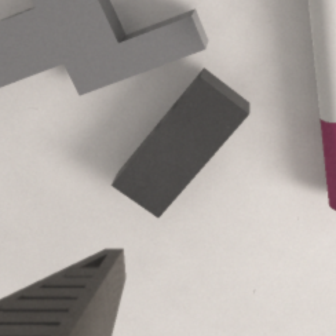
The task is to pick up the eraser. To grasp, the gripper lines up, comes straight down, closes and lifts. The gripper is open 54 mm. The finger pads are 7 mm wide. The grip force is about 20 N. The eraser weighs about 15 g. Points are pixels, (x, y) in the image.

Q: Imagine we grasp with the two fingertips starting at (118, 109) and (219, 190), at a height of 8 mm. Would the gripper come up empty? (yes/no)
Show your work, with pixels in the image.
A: Way in: clear.
The fingers overlap it by 5 mm from their tips.
Width at the pads: 24 mm
Once gripped, the pads press on it head-on.
Weight: about 15 g
Center of mass: (181, 144), 5 mm horizontally from the middle of where it's gripped
The pads can hold that.
Answer: no
